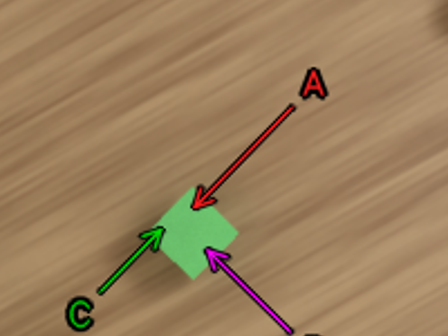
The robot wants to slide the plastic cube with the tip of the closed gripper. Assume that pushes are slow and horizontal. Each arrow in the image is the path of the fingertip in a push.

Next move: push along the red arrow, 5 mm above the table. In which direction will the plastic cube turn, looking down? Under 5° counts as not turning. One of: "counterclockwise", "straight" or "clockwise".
counterclockwise
